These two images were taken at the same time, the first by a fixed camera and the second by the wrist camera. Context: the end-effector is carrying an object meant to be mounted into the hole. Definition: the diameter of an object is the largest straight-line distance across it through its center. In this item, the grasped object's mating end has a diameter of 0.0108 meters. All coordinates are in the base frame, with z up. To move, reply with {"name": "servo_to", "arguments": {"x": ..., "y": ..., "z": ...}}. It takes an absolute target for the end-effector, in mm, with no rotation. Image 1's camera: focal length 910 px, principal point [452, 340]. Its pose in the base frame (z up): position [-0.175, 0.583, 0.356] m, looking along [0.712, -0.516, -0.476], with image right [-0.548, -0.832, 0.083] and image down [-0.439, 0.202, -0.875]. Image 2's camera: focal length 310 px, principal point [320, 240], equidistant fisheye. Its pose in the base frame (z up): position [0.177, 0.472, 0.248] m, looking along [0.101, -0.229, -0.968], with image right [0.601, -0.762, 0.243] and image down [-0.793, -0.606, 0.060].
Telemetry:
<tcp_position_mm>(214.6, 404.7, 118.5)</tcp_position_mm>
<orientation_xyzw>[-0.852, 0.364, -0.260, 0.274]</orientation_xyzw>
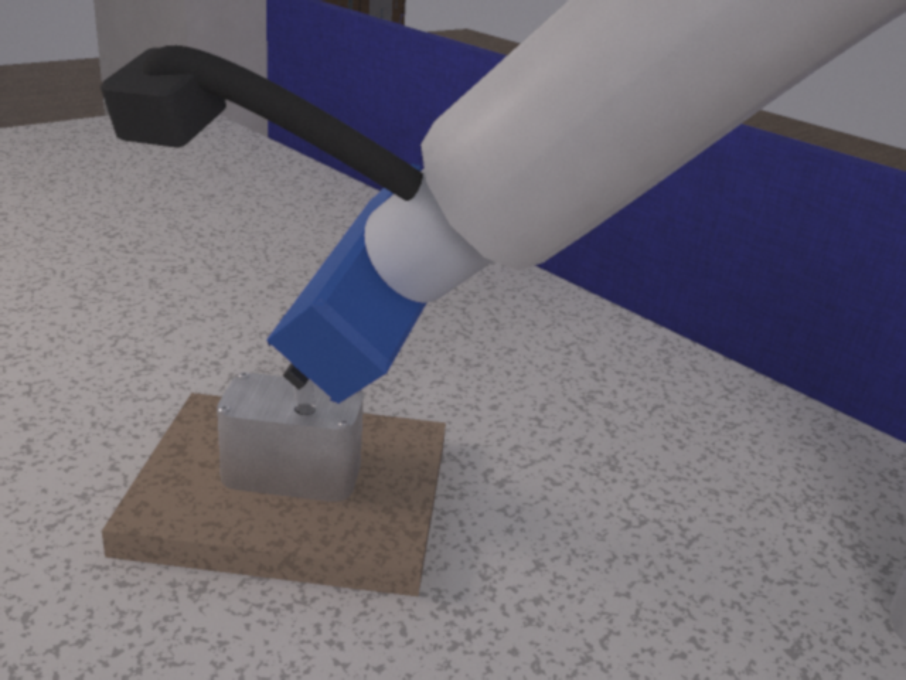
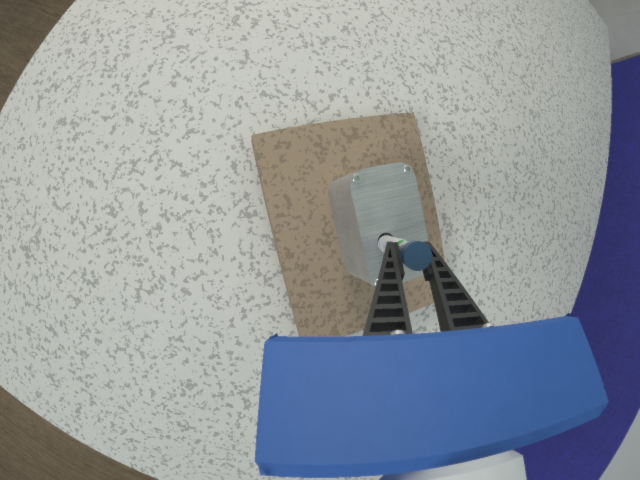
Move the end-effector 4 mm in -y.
{"name": "servo_to", "arguments": {"x": 214.6, "y": 400.7, "z": 118.5}}
